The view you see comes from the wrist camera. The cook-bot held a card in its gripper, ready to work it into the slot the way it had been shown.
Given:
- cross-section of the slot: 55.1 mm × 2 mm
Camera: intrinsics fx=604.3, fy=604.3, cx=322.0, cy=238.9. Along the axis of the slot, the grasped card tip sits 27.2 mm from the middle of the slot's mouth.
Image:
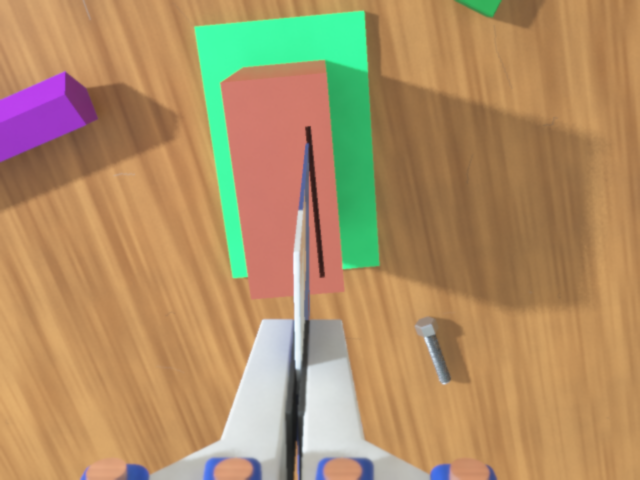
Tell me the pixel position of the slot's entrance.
(315, 205)
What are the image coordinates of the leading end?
(307, 231)
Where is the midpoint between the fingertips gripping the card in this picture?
(302, 354)
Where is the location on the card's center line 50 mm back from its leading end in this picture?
(303, 304)
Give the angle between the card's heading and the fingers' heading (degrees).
3.3°
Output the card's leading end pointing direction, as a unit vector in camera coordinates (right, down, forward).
[-0.01, -0.35, 0.94]
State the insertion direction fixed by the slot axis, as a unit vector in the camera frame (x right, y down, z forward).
[-0.01, -0.35, 0.94]
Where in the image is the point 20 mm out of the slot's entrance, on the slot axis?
(315, 224)
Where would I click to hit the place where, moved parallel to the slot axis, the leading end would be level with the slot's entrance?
(309, 204)
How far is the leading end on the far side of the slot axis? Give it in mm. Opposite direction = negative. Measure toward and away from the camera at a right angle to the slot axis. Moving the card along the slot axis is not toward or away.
0
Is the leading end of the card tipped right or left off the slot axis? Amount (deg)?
0.0°
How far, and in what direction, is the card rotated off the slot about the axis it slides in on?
5.1 degrees clockwise
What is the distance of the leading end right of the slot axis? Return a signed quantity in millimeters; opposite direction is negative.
-2
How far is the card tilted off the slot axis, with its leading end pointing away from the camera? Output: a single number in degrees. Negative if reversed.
0.0
